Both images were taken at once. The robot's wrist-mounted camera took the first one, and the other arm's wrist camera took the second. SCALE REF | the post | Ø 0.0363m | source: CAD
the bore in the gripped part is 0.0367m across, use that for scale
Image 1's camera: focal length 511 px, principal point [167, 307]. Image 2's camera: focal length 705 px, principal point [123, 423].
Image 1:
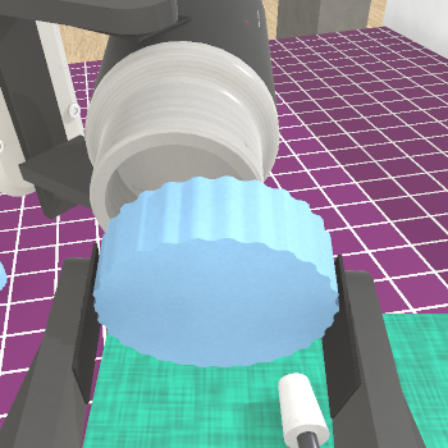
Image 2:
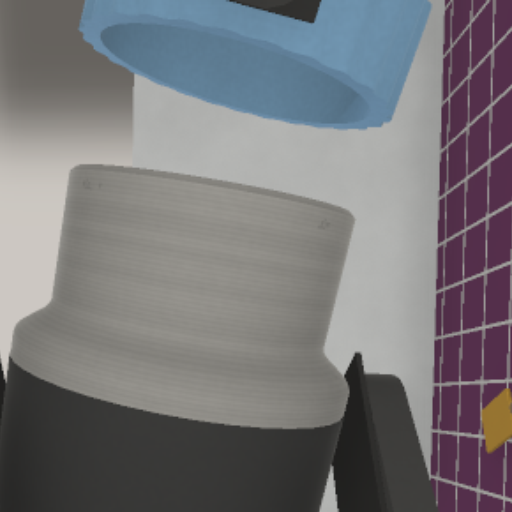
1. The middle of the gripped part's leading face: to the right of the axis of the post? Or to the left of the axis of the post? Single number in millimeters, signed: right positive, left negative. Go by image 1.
7.9
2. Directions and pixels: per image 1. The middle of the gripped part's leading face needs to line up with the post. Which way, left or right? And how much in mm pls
7.9 mm left
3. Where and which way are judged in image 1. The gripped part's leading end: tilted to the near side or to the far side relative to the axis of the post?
Near side
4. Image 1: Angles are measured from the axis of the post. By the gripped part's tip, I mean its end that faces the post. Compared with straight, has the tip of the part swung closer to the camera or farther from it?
closer
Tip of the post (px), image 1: [176, 207]
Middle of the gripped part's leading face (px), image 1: [214, 260]
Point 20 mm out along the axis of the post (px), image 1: [170, 279]
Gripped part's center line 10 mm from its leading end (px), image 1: [213, 304]
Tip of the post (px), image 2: [211, 191]
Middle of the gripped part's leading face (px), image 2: [233, 79]
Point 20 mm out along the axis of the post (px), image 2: [244, 18]
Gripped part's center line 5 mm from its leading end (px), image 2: [245, 38]
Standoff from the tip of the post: 14.9 mm
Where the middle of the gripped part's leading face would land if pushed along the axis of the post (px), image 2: [211, 195]
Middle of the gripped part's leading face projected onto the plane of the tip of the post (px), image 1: [214, 207]
